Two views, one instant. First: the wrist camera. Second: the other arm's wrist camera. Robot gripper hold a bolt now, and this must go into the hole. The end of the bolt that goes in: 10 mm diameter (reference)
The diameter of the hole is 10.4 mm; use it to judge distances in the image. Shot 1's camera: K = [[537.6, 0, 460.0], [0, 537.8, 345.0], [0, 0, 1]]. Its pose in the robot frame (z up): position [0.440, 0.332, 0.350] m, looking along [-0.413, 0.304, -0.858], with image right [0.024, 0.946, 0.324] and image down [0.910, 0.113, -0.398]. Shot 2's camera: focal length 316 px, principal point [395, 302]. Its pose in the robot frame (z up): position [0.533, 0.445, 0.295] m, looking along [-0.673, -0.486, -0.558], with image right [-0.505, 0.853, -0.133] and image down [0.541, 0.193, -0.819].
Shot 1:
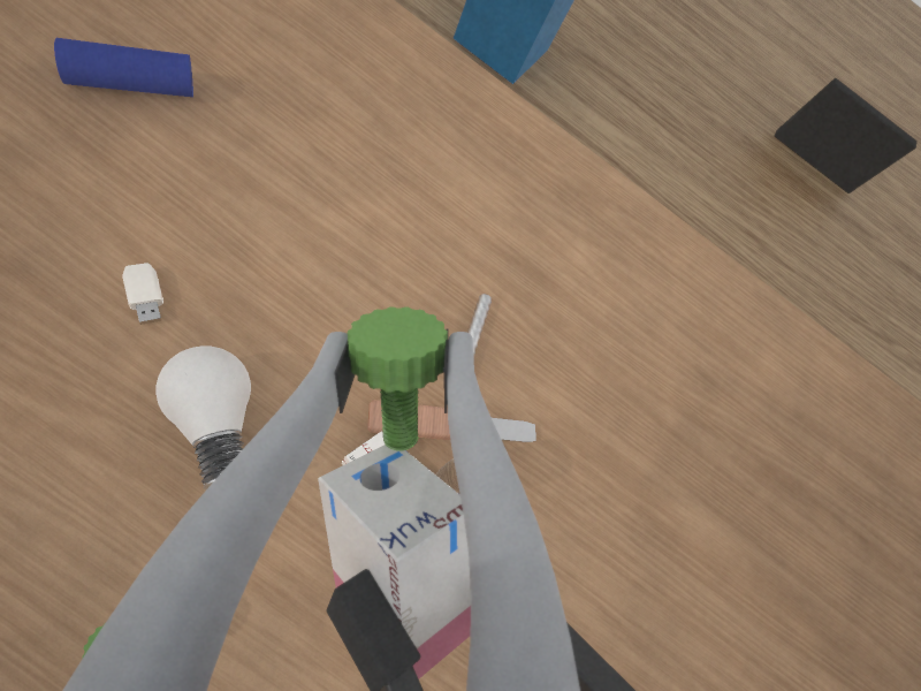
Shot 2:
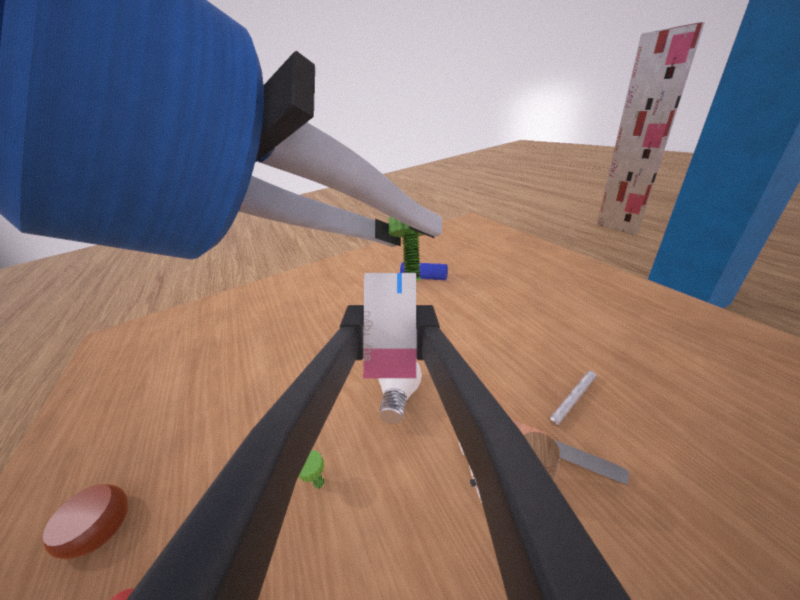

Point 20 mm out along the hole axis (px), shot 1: [374, 413]
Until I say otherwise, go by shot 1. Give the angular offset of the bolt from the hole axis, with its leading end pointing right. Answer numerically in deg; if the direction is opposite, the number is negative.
-1
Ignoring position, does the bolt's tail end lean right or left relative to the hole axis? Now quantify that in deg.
Right, 1°
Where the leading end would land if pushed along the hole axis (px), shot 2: [412, 284]
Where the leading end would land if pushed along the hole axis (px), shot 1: [401, 444]
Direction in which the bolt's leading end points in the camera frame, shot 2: [0.04, 1.00, 0.01]
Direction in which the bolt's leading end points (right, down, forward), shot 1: [-0.04, 0.82, 0.57]
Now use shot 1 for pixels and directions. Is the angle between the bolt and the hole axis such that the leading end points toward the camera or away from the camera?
Away
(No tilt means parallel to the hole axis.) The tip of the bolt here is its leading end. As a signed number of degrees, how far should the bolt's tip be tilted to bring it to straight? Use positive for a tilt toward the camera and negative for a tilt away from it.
+7°
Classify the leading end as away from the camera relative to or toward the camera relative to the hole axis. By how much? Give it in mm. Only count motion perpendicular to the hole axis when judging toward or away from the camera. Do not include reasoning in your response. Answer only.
Away, 12 mm
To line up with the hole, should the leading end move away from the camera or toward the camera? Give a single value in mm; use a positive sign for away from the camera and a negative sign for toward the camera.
-12
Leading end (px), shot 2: [412, 280]
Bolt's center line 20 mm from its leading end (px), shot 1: [399, 382]
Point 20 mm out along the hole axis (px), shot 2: [391, 245]
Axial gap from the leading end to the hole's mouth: 2 mm
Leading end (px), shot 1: [400, 439]
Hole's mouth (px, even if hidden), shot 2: [391, 281]
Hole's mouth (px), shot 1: [380, 476]
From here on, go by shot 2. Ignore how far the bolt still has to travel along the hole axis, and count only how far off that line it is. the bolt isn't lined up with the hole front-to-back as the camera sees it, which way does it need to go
forward, toward the camera
